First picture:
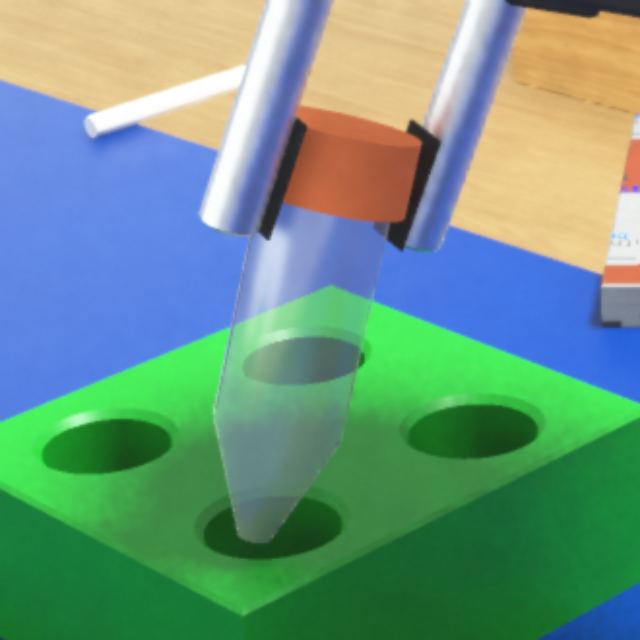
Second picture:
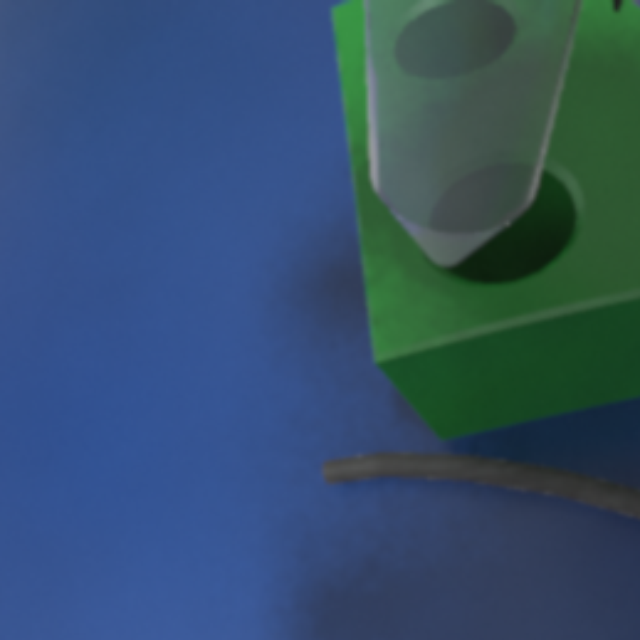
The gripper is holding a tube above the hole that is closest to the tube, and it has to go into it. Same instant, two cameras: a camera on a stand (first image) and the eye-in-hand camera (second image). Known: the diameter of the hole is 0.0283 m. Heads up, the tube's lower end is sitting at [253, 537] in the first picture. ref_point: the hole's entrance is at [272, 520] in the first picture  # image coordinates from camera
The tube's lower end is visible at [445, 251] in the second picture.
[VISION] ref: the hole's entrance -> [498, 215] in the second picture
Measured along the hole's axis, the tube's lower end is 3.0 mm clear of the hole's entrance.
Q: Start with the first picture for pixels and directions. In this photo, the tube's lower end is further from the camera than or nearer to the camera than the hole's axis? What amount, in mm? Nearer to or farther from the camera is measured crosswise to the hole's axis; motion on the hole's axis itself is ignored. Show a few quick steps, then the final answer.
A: The first picture: tip at [253, 537], hole at [272, 520]
The second picture: tip at [445, 251], hole at [498, 215]
Let g be the gap along the axis, d the offset away from the first picture's camera, and s the offset to the right in the first picture
s ≈ -4.0 mm
In the first picture it looks -2.9 mm out along the axis: 0.88 g + 0.47 d = -2.9
In the second picture it looks -11.1 mm across the axis (right is positive): 0.69 d + 0.72 s = -11.1
Solving: g = 3.1 mm, d = -11.9 mm
Answer: nearer, 11.9 mm
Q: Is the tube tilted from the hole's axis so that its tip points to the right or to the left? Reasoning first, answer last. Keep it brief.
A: Tip at [253, 537]
50 mm back along its center line: [305, 295]
If it were straight, that would be at [227, 305]
The difference has a component of 79.4 px to the right
At about 5.27 px/mm, that's 79.4 / 5.27 = 15.1 mm
Its rear end leans asin(15.1 / 50) = 18° that way, so its tip points to the left
Answer: left
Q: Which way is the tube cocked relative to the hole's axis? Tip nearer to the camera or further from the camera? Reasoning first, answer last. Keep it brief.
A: If it were straight, the tube would be seen about 62° from end-on
It's seen about 73° from end-on
Its rear end leans 73 - 62 = 11° further from the camera, so its tip points nearer to the camera
Answer: nearer
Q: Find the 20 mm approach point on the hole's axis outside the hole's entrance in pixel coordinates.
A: [262, 432]
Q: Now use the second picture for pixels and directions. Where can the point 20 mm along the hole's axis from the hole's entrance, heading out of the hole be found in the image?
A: [469, 146]
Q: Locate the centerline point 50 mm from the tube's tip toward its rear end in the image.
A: [468, 39]
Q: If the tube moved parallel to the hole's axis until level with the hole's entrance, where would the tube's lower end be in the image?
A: [450, 259]
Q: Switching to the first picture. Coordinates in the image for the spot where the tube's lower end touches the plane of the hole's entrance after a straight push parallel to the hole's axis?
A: [255, 551]
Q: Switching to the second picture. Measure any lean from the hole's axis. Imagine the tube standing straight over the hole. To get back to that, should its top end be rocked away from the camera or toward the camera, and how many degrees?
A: Away from the camera, 7 degrees.
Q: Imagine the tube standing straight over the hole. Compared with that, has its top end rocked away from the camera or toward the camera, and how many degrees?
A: Toward the camera, 7 degrees.
